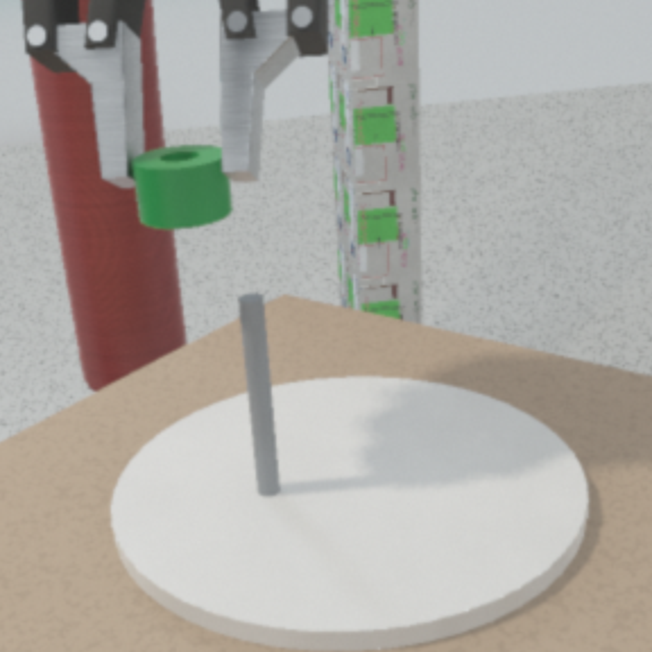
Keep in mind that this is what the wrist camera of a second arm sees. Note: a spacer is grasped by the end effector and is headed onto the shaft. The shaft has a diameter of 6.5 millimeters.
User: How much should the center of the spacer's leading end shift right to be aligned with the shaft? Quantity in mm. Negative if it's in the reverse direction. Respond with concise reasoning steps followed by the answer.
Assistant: Leading end at (186, 215), shaft at (250, 297)
Gap along the axis ≈ 20.9 mm
Pushed straight on, it lands at (196, 293)
Its miss has a component of 53.9 px left
Scale that way ≈ 3.91 px/mm
Offset = 53.9 / 3.91 = 13.8 mm
Final answer: 13.8
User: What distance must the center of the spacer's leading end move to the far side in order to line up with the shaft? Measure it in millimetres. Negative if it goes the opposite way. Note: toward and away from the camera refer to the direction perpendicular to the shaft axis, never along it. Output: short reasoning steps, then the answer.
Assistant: Leading end at (186, 215), shaft at (250, 297)
Gap along the axis ≈ 20.9 mm
Pushed straight on, it lands at (196, 293)
Its miss has a component of 9.6 px to the far side
Scale that way ≈ 1.4 px/mm
Offset = 9.6 / 1.4 = 6.9 mm
Final answer: -6.9
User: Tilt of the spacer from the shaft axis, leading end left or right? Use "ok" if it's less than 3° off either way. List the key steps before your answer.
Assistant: Leading end at (186, 215)
10 mm back along its center line: (181, 175)
If it were straight, that would be at (181, 175)
The difference has a component of 0.0 px left
At about 4.09 px/mm, that's 0.0 / 4.09 = 0.0 mm
Its tail end leans asin(0.0 / 10) = 0° that way
Final answer: ok
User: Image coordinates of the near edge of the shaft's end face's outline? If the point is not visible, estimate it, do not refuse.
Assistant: (251, 302)
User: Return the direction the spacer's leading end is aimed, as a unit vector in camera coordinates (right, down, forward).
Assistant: [0.08, 0.88, 0.47]
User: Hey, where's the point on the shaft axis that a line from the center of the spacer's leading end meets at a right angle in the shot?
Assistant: (243, 217)
